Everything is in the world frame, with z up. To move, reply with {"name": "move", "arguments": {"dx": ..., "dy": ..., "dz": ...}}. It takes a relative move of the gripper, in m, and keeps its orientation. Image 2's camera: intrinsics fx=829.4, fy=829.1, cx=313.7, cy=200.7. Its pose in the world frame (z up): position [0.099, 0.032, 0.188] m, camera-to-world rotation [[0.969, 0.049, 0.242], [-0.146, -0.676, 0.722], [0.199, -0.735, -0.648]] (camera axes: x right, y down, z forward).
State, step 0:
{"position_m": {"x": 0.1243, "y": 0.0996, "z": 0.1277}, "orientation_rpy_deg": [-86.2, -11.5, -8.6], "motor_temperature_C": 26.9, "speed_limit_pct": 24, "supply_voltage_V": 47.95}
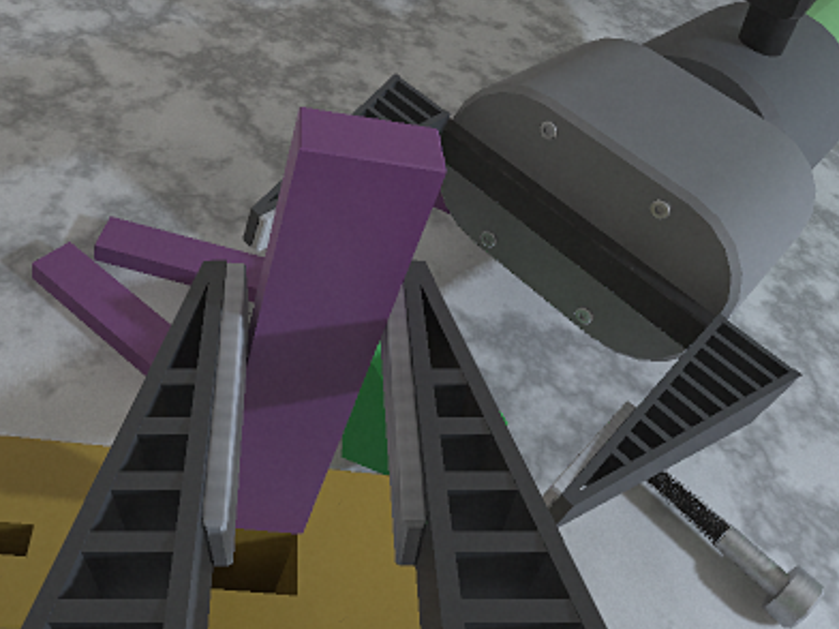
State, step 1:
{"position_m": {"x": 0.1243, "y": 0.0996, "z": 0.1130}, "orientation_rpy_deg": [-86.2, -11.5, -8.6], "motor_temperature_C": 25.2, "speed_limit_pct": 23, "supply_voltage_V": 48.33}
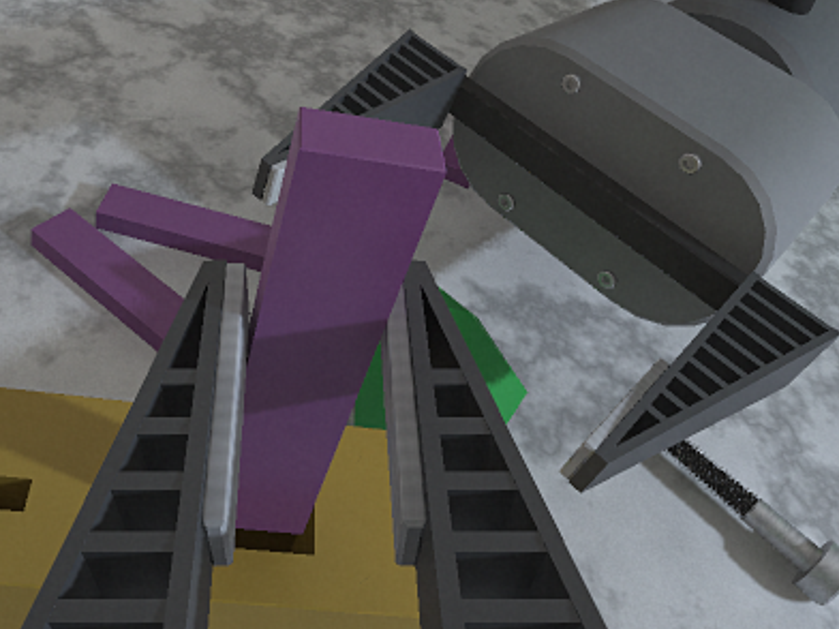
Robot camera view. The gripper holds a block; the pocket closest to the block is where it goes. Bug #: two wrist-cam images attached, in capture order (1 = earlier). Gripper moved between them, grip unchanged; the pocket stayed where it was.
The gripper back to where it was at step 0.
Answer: {"name": "move", "arguments": {"dx": 0.0000, "dy": 0.0000, "dz": 0.0147}}
